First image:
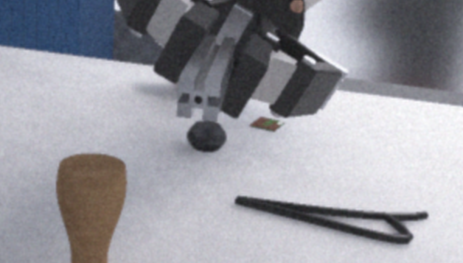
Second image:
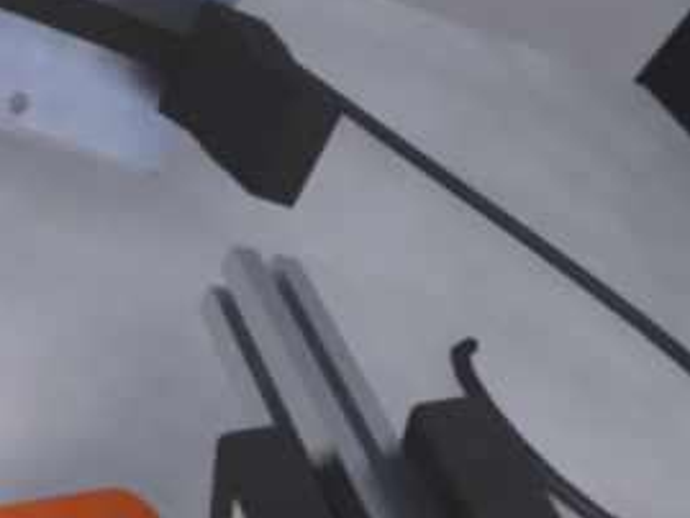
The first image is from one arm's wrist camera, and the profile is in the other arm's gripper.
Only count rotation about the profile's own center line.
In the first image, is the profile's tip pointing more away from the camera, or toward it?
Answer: toward
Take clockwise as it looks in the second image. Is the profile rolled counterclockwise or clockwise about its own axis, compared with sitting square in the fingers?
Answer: clockwise
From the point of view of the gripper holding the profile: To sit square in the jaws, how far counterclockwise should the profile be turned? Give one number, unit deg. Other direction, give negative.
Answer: +23.8
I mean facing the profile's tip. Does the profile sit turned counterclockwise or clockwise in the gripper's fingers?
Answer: counterclockwise
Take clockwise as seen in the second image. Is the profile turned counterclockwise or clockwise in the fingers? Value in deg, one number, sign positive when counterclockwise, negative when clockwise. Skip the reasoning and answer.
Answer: -23.8
